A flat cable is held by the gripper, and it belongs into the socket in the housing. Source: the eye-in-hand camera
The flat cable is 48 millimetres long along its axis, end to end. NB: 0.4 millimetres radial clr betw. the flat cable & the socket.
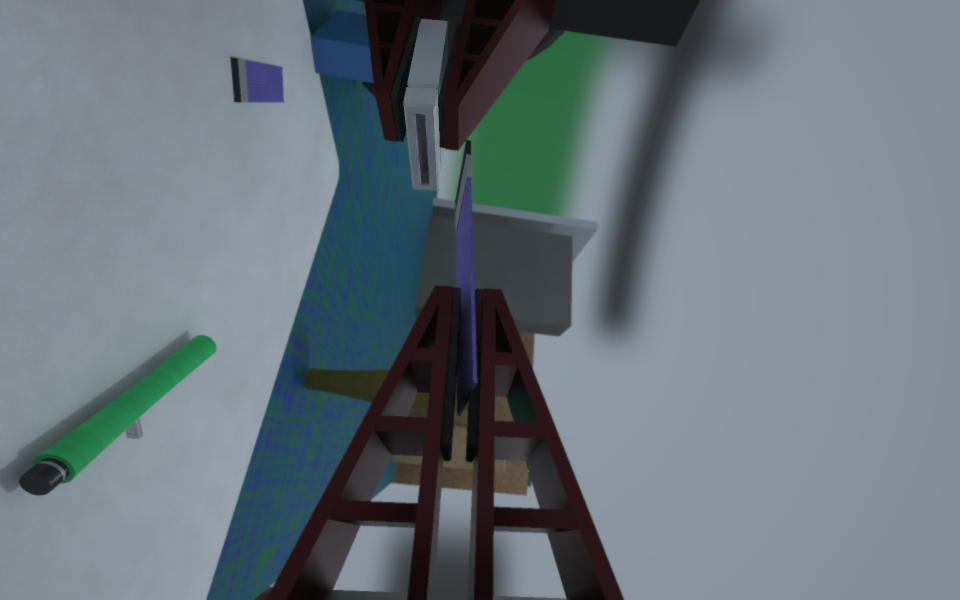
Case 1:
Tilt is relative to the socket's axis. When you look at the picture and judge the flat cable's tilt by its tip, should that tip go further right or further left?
The tip should go further right.
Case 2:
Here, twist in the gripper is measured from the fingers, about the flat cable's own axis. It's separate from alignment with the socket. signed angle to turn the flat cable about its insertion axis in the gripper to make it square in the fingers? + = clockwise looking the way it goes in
-7°
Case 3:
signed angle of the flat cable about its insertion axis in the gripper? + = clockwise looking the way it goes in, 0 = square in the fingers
+7°
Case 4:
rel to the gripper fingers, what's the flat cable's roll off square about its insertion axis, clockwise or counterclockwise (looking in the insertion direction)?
clockwise
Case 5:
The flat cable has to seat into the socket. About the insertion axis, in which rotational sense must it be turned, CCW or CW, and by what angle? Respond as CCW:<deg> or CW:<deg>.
CCW:7
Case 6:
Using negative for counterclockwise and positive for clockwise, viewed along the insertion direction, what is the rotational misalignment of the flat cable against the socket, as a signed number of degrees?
+7°
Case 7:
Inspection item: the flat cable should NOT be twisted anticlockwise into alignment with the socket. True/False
False
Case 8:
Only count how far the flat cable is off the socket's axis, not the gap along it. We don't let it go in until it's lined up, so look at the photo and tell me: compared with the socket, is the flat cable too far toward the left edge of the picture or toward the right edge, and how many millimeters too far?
Toward the right edge, 8 mm
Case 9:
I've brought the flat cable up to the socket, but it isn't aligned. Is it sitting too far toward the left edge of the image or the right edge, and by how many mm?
The right edge, 8 mm
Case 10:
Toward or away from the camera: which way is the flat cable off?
Away from the camera
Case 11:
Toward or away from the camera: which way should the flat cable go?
Toward the camera
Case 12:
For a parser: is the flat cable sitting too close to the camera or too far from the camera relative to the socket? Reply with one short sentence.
It is too far from the camera.
